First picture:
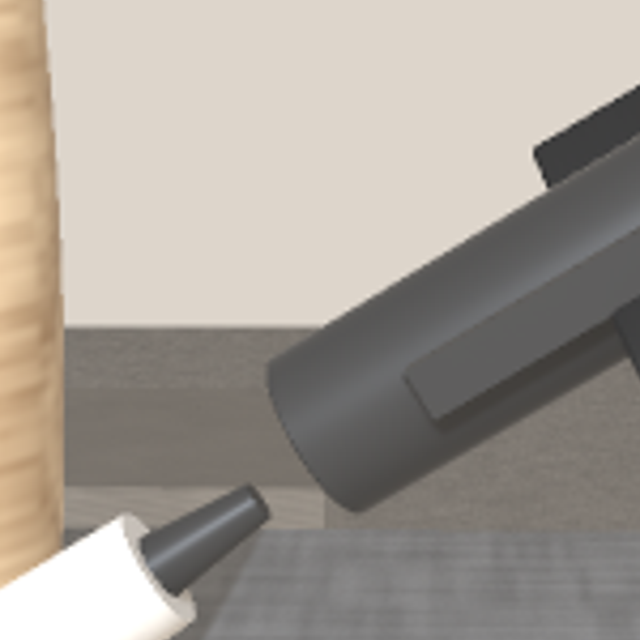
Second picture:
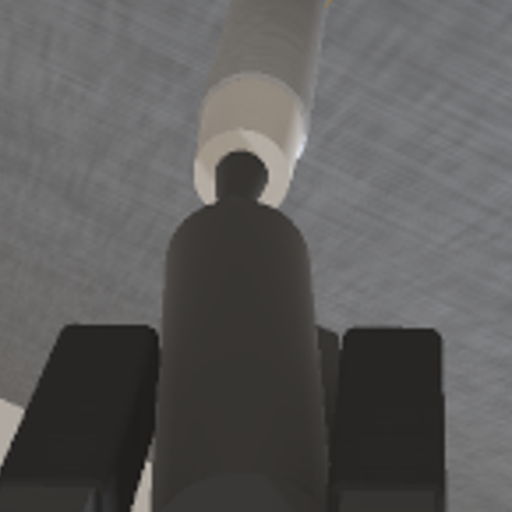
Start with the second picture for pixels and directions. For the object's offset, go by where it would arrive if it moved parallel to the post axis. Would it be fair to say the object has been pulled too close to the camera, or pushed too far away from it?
pushed

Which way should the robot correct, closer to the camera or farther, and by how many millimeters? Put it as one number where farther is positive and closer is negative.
-2.6 mm

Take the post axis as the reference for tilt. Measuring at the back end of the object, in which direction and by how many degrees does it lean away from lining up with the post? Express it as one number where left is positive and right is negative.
-5°

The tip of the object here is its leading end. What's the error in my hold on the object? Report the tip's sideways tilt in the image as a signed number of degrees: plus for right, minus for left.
-5°

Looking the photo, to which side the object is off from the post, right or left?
Right

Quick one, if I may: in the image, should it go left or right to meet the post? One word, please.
left

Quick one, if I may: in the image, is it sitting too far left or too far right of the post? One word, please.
right
